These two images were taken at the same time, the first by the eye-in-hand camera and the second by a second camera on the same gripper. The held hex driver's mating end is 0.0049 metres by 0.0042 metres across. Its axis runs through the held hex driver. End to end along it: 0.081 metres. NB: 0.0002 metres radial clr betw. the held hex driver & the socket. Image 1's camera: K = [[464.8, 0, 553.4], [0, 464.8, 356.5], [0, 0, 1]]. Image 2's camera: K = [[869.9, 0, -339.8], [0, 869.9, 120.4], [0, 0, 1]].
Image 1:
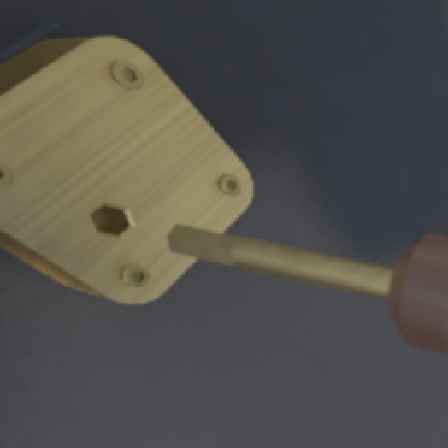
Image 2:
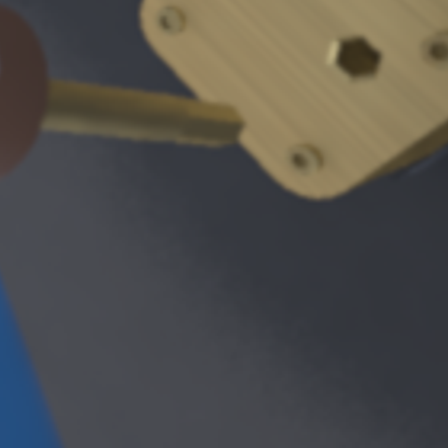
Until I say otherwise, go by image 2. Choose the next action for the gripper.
Swing the held hex driver's rear end 16° down in the image and 13° away from the camera, pivoting on its tip. Shift the held hex driver 2.0 mm up in the image. Then slide it straight in.

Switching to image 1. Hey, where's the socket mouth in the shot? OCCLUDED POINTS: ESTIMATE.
(113, 220)

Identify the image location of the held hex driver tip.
(178, 239)

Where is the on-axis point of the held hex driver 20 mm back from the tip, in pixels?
(308, 267)

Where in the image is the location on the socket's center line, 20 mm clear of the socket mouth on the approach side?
(185, 235)

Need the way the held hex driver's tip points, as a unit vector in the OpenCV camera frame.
[-0.98, -0.21, 0.02]

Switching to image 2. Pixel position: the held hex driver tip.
(225, 125)

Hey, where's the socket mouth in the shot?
(353, 59)

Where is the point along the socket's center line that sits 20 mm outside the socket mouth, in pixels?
(232, 103)

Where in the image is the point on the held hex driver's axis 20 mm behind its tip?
(101, 110)

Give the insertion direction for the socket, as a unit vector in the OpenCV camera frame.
[0.91, -0.26, 0.31]

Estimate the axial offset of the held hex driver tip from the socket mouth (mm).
21.9 mm

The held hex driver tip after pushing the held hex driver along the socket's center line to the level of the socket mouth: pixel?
(358, 76)

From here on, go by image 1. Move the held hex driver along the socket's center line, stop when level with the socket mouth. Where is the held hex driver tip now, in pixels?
(99, 222)
